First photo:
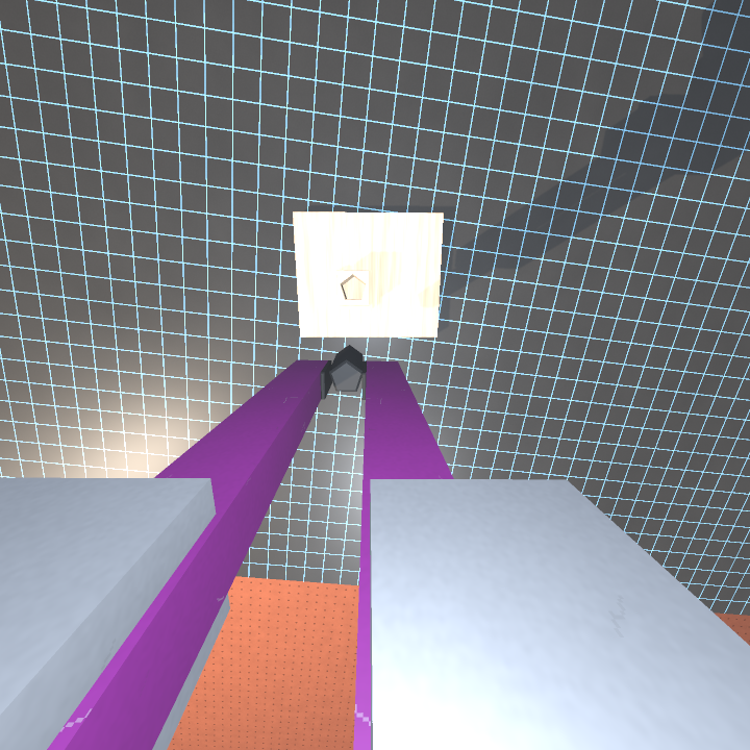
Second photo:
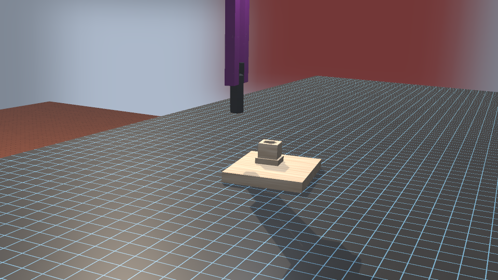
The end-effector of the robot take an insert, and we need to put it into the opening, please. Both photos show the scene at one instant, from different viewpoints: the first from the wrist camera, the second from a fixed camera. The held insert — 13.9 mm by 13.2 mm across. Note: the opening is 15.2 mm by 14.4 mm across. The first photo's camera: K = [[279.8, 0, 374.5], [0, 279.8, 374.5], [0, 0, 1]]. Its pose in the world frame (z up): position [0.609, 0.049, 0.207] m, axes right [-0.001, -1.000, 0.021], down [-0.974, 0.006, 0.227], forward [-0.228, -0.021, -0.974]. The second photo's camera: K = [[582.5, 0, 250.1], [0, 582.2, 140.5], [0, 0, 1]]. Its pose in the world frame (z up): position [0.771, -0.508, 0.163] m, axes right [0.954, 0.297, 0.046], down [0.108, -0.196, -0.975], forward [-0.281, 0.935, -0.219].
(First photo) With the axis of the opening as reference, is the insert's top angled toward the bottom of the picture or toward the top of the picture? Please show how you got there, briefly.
Tip at (349, 357)
30 mm back along its center line: (347, 371)
If it were straight, that would be at (344, 369)
The difference has a component of 2.4 px toward the bottom of the picture
At about 2.26 px/mm, that's 2.4 / 2.26 = 1.1 mm
Its top leans asin(1.1 / 30) = 2° that way, so its tip points toward the top of the picture
Final answer: Down

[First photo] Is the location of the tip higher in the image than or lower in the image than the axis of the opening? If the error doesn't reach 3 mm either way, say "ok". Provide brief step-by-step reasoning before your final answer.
Tip at (349, 357), opening at (353, 287)
Gap along the axis ≈ 27.2 mm
Pushed straight in, it lands at (352, 350)
Its miss has a component of 62.8 px toward the bottom of the picture
Scale that way ≈ 1.66 px/mm
Offset = 62.8 / 1.66 = 37.8 mm
Final answer: Lower

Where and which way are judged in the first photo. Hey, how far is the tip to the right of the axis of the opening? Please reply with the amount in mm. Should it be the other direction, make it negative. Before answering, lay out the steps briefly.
Tip at (349, 357), opening at (353, 287)
Gap along the axis ≈ 27.2 mm
Pushed straight in, it lands at (352, 350)
Its miss has a component of 1.7 px to the left
Scale that way ≈ 1.63 px/mm
Offset = 1.7 / 1.63 = 1.0 mm
Final answer: -1.0

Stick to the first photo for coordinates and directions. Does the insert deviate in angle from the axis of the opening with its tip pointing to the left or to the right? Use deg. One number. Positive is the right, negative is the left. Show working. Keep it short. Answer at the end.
Tip at (349, 357)
30 mm back along its center line: (347, 371)
If it were straight, that would be at (344, 369)
The difference has a component of 2.3 px to the right
At about 2.32 px/mm, that's 2.3 / 2.32 = 1.0 mm
Its top leans asin(1.0 / 30) = 2° that way, so its tip points to the left
Final answer: -2

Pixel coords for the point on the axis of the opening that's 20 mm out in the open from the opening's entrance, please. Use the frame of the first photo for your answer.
(351, 285)

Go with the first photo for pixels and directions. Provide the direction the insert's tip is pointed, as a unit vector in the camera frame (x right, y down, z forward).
[-0.05, -0.26, 0.96]

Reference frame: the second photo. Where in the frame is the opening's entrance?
(270, 142)

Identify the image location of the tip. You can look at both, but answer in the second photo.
(237, 112)

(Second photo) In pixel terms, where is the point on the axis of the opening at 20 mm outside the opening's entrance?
(271, 123)

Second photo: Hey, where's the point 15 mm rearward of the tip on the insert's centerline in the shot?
(236, 98)

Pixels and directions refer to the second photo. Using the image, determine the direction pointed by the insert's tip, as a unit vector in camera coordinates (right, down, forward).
[0.00, 0.97, 0.24]

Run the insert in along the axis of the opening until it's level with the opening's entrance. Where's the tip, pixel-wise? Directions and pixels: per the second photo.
(235, 137)
